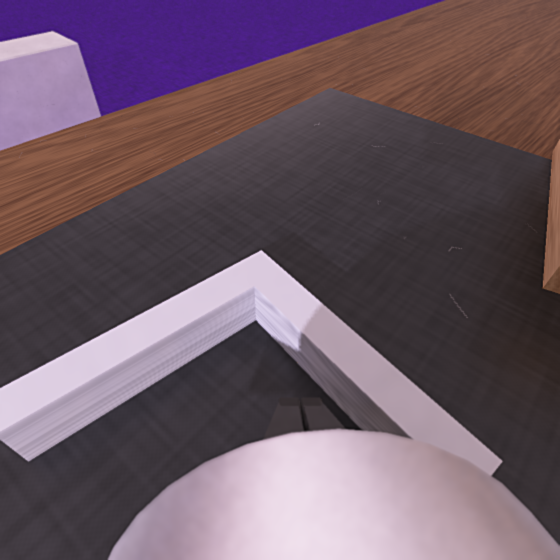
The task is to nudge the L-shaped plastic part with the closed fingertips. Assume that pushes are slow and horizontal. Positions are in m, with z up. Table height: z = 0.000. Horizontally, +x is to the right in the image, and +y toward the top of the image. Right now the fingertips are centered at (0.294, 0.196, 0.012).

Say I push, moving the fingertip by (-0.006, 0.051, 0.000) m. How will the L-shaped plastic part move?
It slides, and turns counterclockwise by about 15° (seen from above).

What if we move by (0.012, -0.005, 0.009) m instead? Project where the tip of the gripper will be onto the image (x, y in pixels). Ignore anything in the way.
(338, 416)
